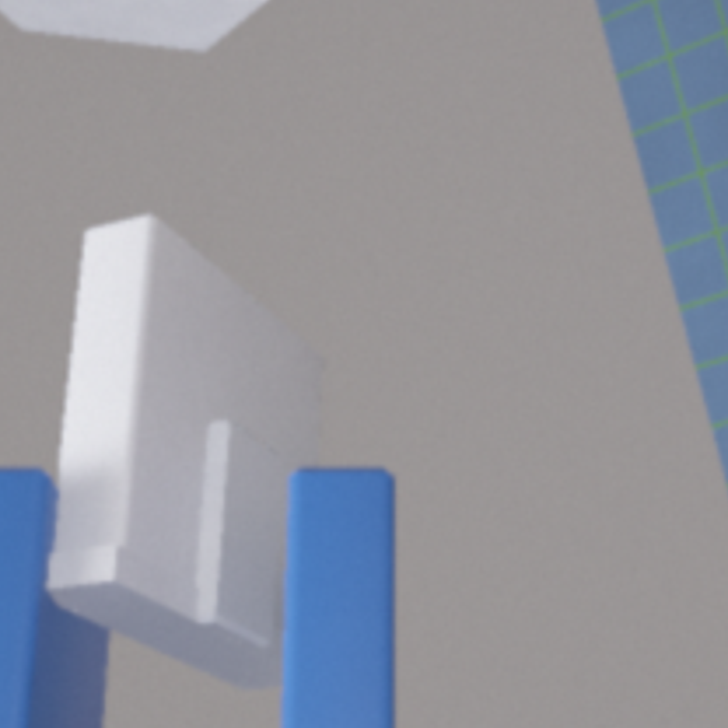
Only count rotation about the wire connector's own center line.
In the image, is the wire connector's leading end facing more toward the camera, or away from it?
away
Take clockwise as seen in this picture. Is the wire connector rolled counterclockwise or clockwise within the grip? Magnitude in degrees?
counterclockwise, 26°
